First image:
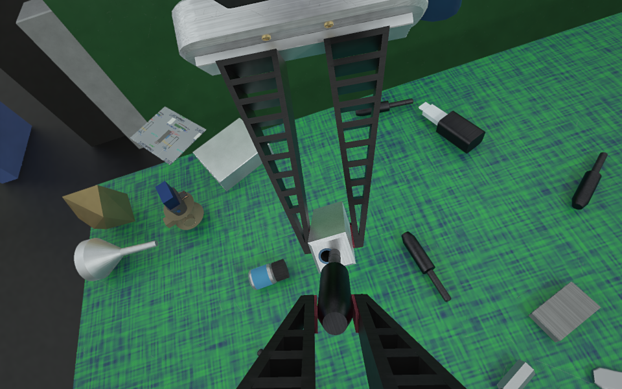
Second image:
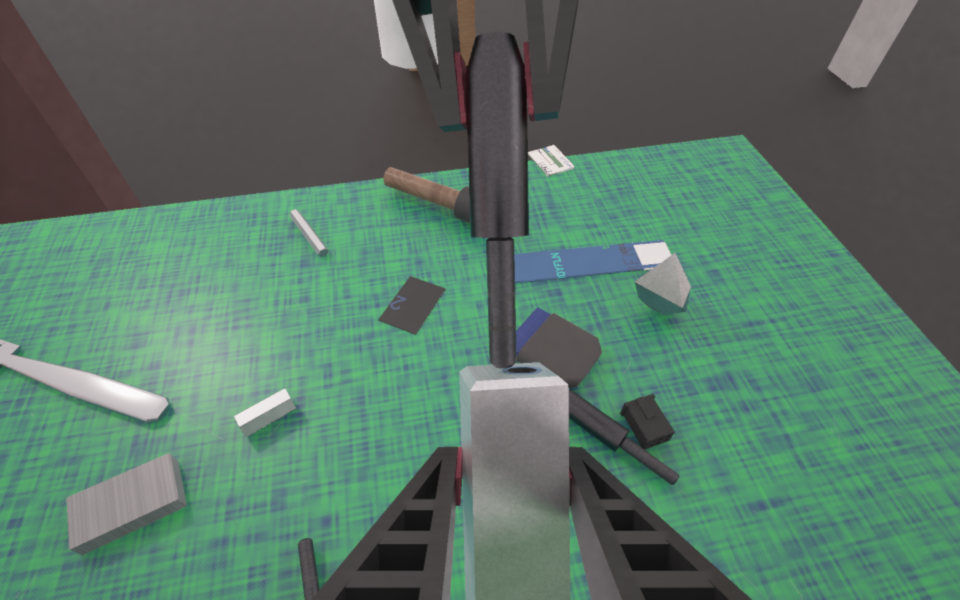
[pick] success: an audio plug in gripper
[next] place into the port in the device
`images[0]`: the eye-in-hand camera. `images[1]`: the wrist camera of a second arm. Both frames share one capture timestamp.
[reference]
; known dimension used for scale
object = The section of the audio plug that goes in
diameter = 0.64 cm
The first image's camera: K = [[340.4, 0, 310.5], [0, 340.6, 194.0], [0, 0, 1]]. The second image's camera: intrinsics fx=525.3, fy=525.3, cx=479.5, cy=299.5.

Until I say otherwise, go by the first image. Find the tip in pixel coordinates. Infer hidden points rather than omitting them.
(334, 253)
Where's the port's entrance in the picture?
(326, 256)
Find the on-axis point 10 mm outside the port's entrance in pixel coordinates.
(326, 264)
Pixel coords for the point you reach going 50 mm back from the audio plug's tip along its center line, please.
(334, 295)
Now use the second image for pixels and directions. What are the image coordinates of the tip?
(503, 365)
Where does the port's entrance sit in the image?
(522, 370)
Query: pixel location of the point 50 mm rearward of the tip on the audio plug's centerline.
(497, 142)
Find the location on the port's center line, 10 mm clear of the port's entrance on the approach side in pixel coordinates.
(521, 328)
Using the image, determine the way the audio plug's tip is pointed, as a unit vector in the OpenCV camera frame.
[0.03, 0.98, 0.17]
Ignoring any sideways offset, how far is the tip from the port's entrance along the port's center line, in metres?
0.0015 m
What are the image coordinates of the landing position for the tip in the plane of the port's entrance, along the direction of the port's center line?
(503, 372)
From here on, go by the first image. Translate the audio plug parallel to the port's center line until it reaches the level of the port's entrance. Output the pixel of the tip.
(334, 252)
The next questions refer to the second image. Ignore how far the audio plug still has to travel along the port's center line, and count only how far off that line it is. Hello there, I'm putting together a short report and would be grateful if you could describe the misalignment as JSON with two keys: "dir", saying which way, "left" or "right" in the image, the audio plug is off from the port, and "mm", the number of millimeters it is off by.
{"dir": "left", "mm": 4.4}
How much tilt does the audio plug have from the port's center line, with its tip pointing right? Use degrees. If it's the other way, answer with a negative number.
0
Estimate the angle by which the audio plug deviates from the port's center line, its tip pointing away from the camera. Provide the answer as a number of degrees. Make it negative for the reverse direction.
6
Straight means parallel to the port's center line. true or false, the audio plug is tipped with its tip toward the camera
false
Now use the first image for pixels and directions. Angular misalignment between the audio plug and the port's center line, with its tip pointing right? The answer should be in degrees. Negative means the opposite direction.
0
